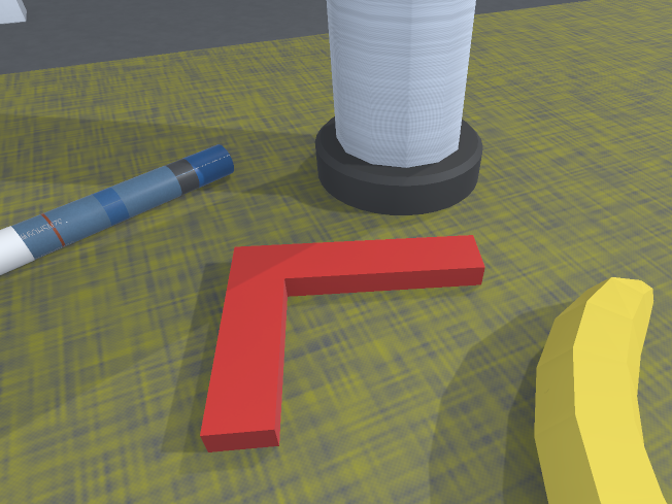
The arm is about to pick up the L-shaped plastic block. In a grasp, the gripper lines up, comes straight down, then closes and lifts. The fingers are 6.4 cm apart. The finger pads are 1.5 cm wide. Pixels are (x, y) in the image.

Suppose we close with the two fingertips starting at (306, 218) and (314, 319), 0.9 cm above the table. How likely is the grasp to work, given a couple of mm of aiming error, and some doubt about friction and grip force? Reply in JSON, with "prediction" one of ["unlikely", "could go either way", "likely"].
{"prediction": "could go either way"}
